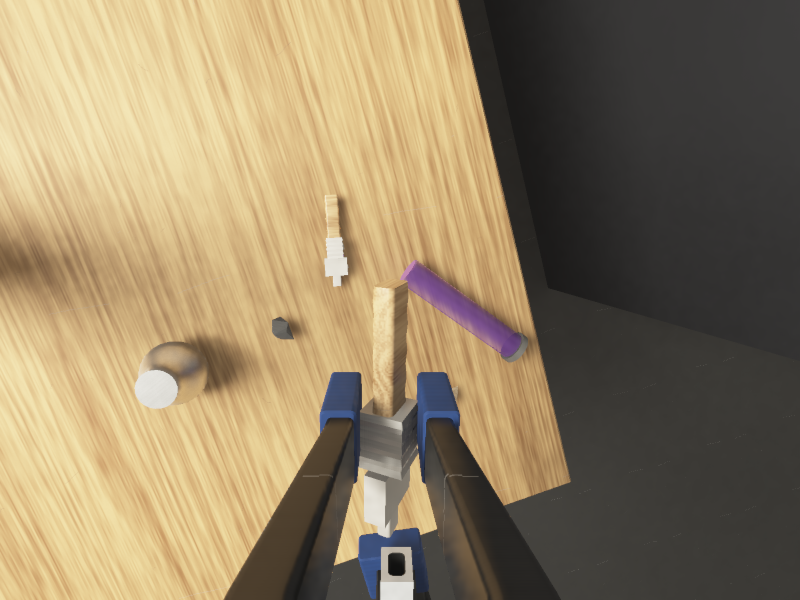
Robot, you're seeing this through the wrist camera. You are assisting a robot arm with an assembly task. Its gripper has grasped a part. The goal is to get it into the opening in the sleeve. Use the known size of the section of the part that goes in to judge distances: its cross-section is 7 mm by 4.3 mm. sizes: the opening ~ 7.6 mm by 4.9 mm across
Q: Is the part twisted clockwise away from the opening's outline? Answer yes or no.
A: Yes
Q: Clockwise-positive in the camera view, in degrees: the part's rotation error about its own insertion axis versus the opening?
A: 24°
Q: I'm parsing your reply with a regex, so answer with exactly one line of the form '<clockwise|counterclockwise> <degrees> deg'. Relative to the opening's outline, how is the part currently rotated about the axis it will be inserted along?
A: clockwise 24 deg
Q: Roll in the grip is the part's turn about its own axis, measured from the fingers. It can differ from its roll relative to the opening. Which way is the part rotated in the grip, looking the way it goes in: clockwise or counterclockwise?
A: clockwise
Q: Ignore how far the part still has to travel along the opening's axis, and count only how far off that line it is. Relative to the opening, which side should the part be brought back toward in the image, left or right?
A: Right
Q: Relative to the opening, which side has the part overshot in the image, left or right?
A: Left
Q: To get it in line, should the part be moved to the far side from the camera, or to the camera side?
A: To the camera side, 3.1 mm.
